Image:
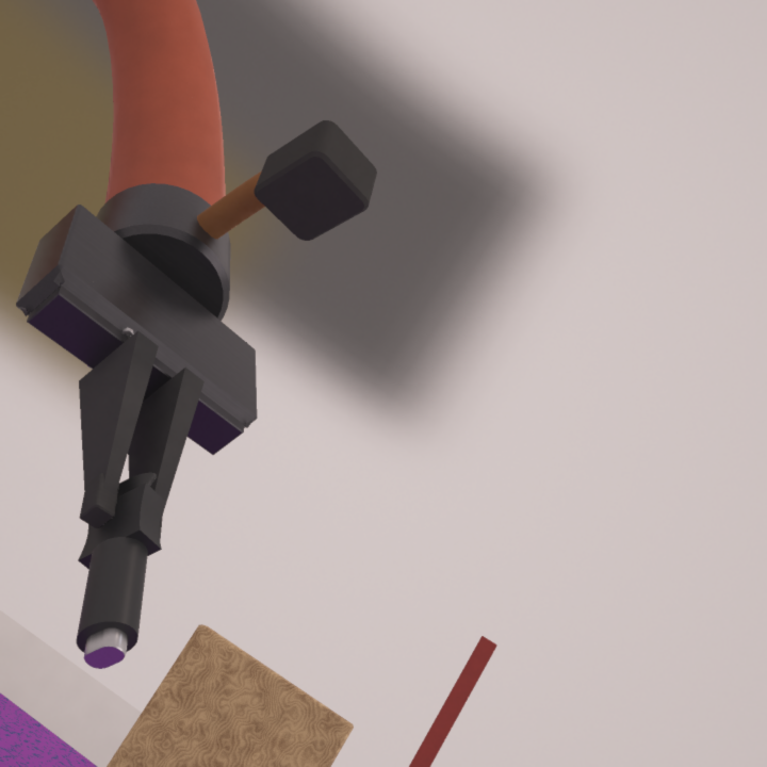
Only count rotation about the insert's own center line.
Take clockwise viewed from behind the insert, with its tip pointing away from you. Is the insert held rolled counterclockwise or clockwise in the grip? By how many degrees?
11 degrees counterclockwise

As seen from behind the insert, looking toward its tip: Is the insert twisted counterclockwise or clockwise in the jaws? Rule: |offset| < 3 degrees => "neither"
Counterclockwise

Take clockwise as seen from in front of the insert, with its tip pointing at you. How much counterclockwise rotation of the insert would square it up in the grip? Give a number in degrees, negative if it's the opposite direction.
11
